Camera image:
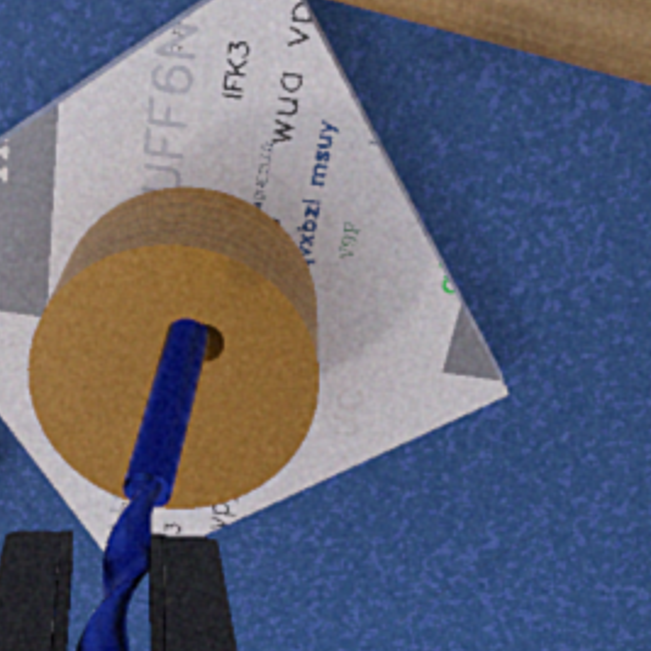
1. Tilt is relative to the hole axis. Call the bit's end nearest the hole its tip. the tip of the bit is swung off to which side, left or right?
right
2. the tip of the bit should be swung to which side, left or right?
left
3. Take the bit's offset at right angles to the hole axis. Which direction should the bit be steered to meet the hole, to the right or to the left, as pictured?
It should be steered to the right.
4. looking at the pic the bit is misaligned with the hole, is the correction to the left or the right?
to the right
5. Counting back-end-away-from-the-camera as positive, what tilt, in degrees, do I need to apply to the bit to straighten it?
-13 degrees
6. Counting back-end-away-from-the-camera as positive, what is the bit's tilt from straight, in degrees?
13 degrees
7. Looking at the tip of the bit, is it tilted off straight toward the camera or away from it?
Toward
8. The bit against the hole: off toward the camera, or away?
toward the camera
